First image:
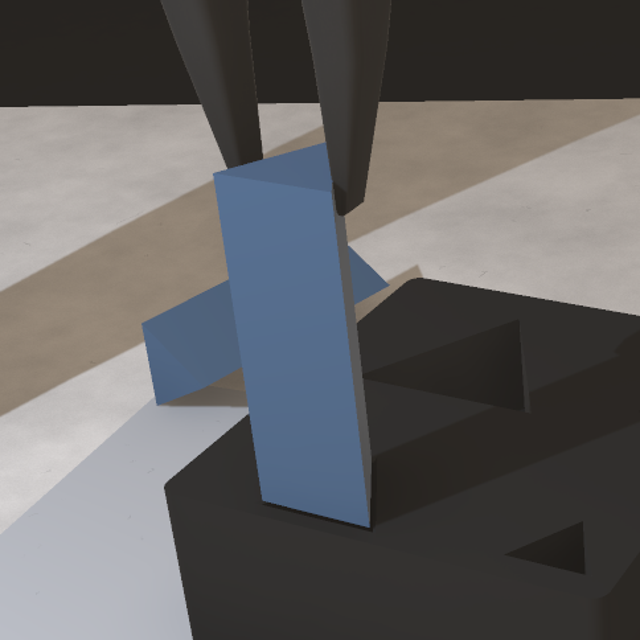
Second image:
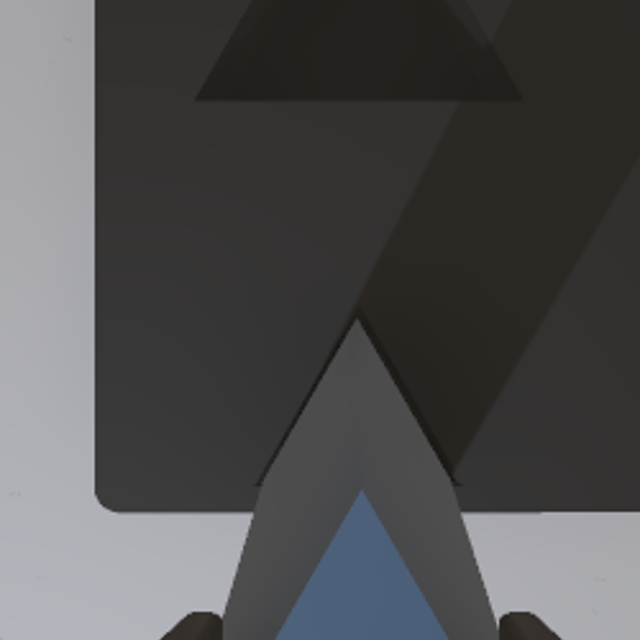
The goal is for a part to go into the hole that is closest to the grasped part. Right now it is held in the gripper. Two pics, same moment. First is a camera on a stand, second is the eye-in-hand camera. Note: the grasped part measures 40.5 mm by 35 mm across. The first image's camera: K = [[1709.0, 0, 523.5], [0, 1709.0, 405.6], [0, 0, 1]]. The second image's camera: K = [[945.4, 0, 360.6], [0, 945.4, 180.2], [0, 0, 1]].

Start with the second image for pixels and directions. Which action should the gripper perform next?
It's lined up and straight, so guide it straight in.
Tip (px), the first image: (334, 495)
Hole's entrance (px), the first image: (335, 496)
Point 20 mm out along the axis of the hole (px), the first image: (328, 443)
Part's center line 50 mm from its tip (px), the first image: (317, 360)
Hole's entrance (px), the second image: (359, 426)
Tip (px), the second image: (356, 425)
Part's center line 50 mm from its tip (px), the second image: (358, 504)
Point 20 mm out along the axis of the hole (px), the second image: (359, 452)
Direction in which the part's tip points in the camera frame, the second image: [-0.01, 0.00, 1.00]
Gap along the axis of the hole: 0.3 mm
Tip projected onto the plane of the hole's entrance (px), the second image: (356, 425)
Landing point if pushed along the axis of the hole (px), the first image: (334, 495)
